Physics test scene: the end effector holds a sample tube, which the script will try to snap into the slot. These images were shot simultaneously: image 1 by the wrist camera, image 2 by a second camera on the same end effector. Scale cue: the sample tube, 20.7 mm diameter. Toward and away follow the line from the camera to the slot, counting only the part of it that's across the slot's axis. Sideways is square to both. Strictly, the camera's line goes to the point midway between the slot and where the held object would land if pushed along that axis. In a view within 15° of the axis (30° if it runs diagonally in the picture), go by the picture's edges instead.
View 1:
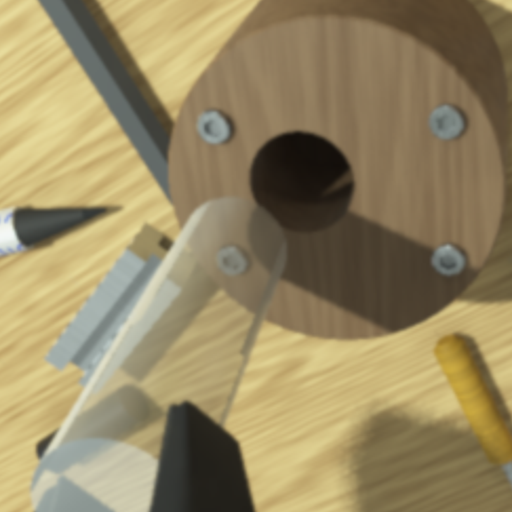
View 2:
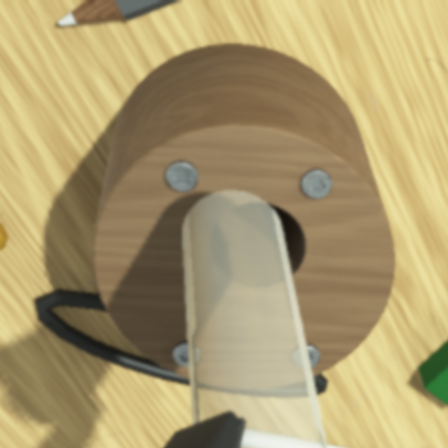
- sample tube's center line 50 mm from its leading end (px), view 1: (177,366)
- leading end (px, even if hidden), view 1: (236,245)
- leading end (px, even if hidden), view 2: (232,233)
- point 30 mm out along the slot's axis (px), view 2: (264,312)
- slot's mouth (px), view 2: (258,246)
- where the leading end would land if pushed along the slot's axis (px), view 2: (231,200)
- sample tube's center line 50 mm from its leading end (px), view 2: (250,372)
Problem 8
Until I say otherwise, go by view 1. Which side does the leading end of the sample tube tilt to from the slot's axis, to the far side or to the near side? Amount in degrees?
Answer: far side, 3°
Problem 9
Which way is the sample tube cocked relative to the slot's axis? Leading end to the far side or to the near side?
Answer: far side
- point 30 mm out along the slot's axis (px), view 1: (275,245)
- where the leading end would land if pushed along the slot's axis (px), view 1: (252,212)
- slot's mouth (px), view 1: (301,183)
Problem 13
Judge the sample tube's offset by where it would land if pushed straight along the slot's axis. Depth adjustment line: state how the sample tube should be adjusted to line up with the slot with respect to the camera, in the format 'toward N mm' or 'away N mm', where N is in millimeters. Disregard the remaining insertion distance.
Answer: toward 10.9 mm
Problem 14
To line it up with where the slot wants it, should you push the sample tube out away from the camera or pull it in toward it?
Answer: Pull in
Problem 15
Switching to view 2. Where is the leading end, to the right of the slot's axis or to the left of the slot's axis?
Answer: left
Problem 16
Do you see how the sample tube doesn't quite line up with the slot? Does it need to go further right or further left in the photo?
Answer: It needs to go further right.
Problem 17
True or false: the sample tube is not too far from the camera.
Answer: True
